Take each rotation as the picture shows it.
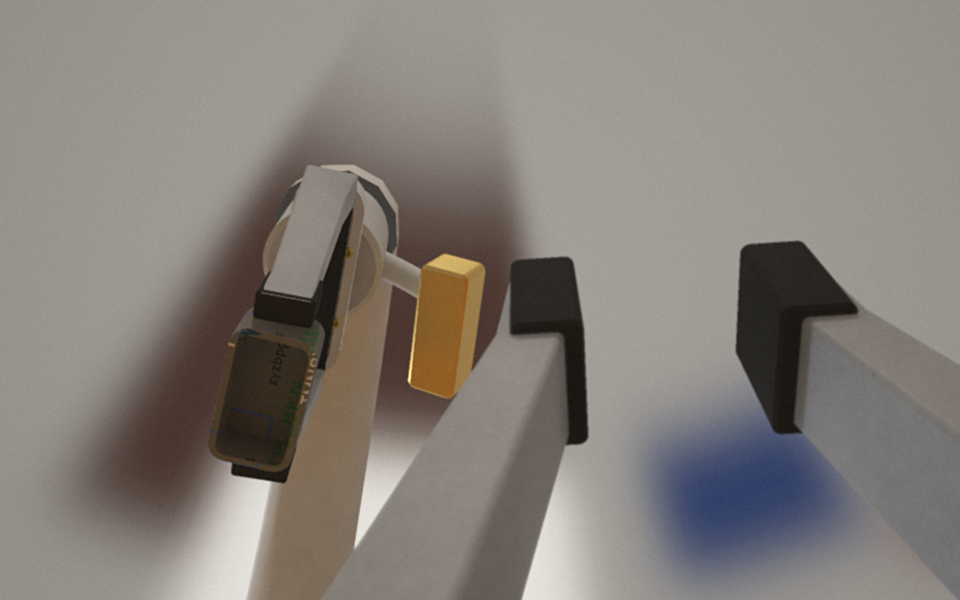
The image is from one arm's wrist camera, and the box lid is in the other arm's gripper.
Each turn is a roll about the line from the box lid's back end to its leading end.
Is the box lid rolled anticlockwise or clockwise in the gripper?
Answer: Clockwise
